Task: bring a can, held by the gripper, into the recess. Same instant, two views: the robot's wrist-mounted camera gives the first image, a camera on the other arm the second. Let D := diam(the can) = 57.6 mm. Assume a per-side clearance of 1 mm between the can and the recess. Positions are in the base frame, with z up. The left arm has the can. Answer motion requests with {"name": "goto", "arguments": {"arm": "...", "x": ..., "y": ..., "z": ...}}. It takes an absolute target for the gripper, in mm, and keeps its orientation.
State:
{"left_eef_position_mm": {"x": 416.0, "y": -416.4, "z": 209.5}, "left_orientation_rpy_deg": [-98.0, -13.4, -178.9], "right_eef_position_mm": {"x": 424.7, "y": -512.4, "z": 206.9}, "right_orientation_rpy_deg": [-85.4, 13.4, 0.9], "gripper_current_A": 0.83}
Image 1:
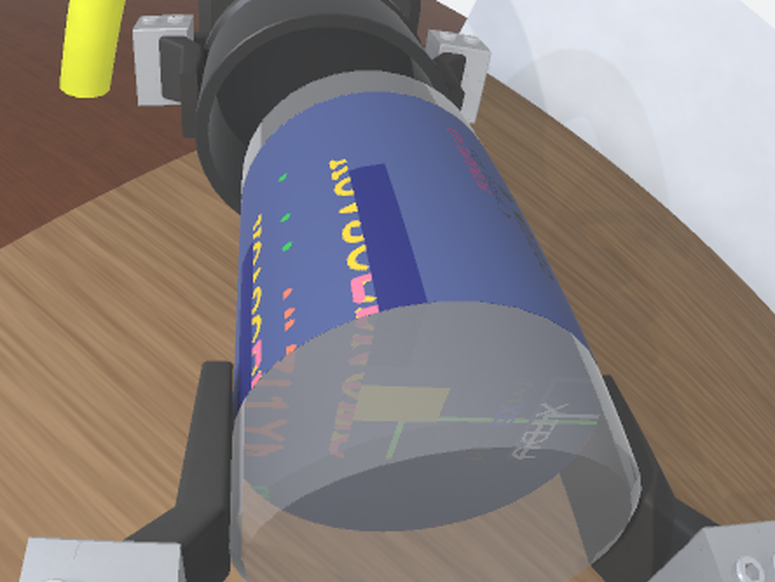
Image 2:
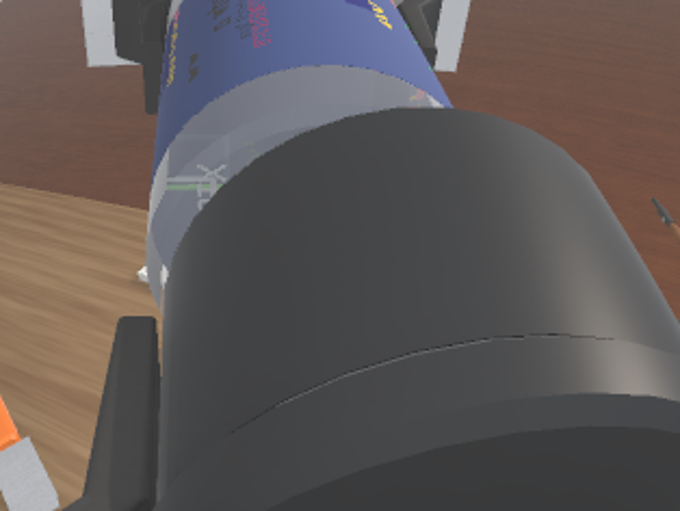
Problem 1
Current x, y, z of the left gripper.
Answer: {"x": 416.0, "y": -416.4, "z": 209.5}
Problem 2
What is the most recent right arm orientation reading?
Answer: [-85.4, 13.4, 0.9]
